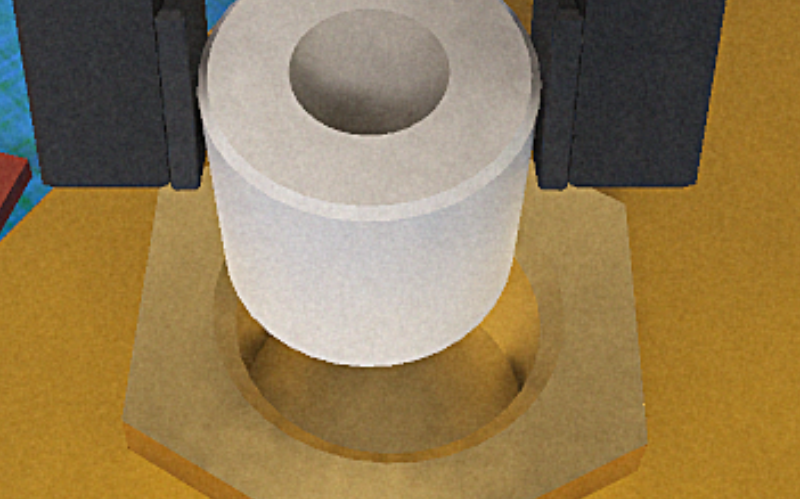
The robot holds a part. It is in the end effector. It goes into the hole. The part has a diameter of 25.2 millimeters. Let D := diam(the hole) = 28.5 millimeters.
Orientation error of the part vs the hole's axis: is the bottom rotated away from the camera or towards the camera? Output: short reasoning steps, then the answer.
If it were straight, the part would be seen about 37° from end-on
It's seen about 32° from end-on
Its upper end leans 37 - 32 = 5° towards the camera, so its bottom points away from the camera
Answer: away
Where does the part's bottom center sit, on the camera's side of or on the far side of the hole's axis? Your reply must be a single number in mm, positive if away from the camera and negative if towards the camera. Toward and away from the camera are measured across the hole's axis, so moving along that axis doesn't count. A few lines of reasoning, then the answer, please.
Bottom at [369, 236], hole at [388, 305]
Gap along the axis ≈ 9.6 mm
Pushed straight in, it lands at [366, 298]
Its miss has a component of 5.7 px away from the camera
Scale that way ≈ 8.94 px/mm
Offset = 5.7 / 8.94 = 0.6 mm
Answer: 0.6
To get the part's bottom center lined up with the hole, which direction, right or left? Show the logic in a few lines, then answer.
Bottom at [369, 236], hole at [388, 305]
Gap along the axis ≈ 9.6 mm
Pushed straight in, it lands at [366, 298]
Its miss has a component of 22.5 px left
Scale that way ≈ 10.8 px/mm
Offset = 22.5 / 10.8 = 2.1 mm
Answer: right
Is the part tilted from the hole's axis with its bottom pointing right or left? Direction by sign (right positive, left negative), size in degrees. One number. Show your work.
Bottom at [369, 236]
20 mm back along its center line: [369, 96]
If it were straight, that would be at [375, 78]
The difference has a component of 5.4 px left
At about 13.3 px/mm, that's 5.4 / 13.3 = 0.4 mm
Its upper end leans asin(0.4 / 20) = 1° that way, so its bottom points right
Answer: 1
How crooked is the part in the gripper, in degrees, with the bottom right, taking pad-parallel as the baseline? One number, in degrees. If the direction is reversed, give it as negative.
0
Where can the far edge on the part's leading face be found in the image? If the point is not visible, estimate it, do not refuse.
[375, 120]
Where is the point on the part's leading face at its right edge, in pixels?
[513, 242]
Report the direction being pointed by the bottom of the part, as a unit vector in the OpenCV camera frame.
[0.00, 0.52, 0.85]
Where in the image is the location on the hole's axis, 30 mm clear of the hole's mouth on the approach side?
[403, 81]
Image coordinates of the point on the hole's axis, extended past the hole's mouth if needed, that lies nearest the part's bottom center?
[392, 244]
